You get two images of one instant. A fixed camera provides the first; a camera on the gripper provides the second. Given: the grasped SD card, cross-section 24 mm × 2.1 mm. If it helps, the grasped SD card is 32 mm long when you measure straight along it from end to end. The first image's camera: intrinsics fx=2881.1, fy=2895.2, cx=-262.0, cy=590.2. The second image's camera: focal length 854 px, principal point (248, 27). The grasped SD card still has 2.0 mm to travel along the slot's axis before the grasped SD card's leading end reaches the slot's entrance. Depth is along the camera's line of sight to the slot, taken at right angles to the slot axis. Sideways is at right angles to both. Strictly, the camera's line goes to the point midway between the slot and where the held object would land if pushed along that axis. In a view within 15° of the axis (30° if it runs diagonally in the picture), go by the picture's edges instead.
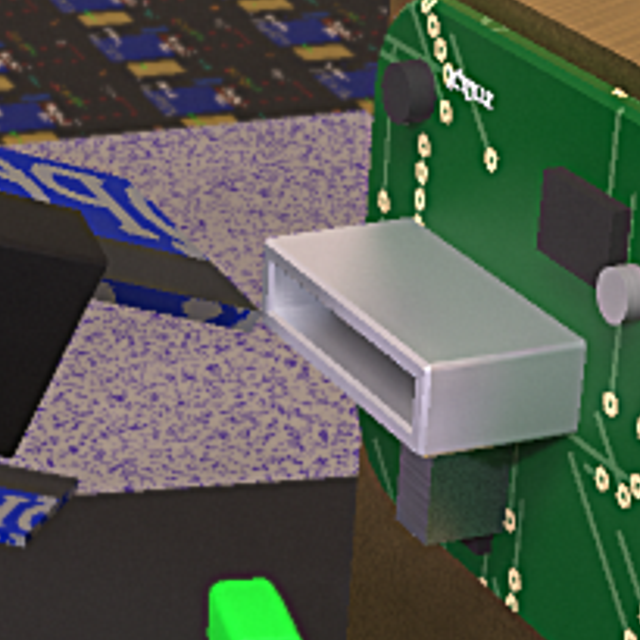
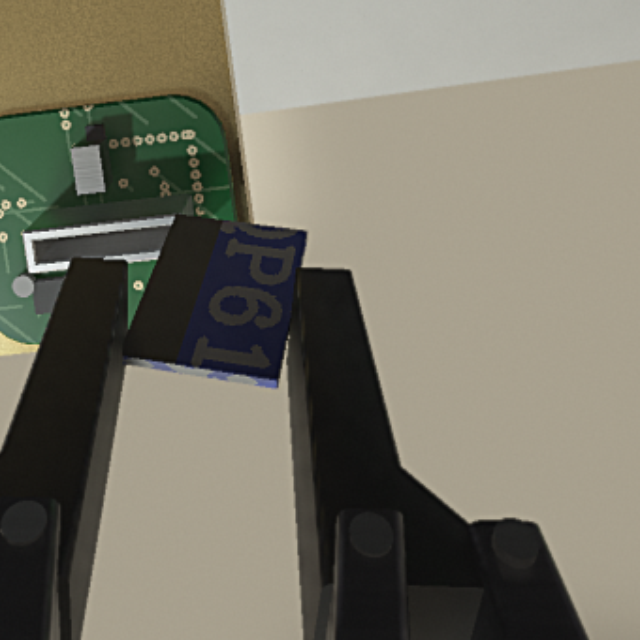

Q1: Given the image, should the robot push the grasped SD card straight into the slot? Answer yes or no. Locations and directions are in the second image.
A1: No. Swing the grasped SD card's back end 25° towards the camera, pivoting on its leading end. Turn it 10° counterclockwise, as seen from its back end. Shift the grasped SD card 21 mm left and 14 mm away from the camera. Then guide it straight in.
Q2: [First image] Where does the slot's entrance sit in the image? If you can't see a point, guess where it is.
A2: (337, 343)
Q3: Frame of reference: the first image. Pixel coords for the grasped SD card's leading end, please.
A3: (188, 253)
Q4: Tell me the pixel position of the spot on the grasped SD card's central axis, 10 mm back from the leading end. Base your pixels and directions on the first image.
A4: (104, 234)
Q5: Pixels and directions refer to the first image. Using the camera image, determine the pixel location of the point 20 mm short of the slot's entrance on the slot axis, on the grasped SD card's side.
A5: (111, 378)
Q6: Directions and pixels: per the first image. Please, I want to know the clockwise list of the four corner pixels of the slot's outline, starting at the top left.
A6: (271, 265), (413, 380), (409, 429), (268, 310)
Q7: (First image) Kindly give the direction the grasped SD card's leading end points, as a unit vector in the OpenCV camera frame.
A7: [0.83, 0.10, 0.55]
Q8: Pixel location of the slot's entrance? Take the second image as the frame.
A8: (104, 244)
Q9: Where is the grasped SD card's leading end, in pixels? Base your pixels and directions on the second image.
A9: (241, 225)
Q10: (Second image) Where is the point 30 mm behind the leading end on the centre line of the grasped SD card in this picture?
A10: (200, 361)
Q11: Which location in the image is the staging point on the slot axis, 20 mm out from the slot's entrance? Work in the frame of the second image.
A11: (76, 285)
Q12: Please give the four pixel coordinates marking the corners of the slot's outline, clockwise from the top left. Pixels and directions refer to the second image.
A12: (33, 241), (172, 225), (175, 247), (36, 263)
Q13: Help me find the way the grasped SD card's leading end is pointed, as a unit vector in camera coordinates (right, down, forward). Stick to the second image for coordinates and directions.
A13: [0.20, -0.47, 0.86]
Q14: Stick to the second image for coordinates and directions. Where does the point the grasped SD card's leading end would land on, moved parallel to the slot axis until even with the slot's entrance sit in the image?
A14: (242, 222)
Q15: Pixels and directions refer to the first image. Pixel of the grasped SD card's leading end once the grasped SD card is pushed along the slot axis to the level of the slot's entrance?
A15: (209, 250)
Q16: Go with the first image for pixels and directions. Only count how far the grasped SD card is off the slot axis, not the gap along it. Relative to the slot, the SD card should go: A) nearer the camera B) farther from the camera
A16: A
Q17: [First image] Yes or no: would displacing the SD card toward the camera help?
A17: Yes
